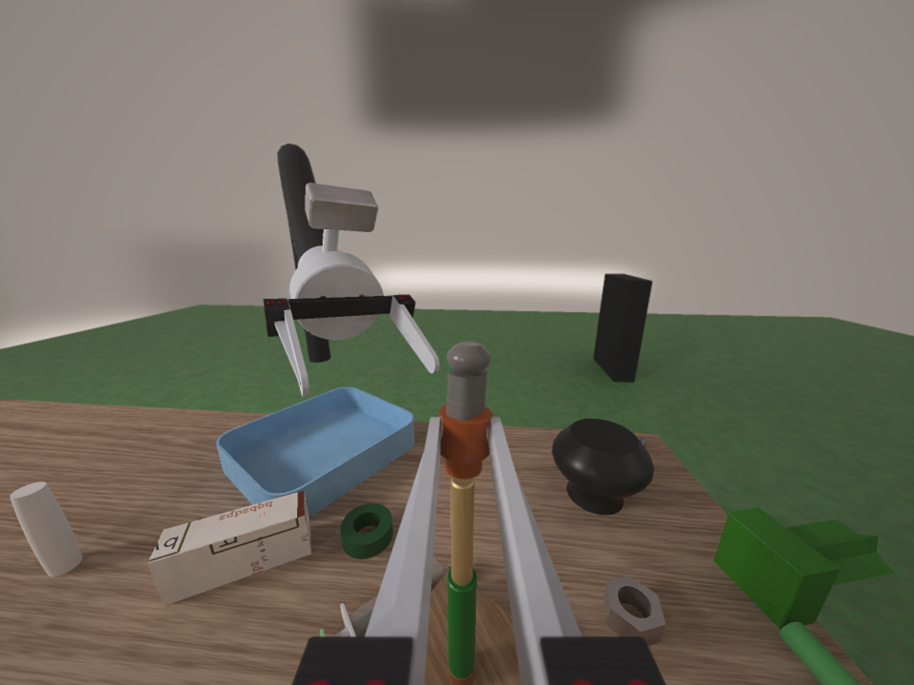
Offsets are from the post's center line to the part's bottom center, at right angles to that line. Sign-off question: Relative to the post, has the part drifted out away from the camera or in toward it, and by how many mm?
In toward the camera, 1.6 mm

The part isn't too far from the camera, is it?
No, it isn't.

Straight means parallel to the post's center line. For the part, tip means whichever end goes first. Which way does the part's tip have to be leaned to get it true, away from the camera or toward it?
Away

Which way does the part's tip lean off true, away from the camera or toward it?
Toward

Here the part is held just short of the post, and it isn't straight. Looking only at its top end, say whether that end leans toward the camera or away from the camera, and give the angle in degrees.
Away from the camera, 6°

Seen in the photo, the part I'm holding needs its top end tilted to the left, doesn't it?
Yes
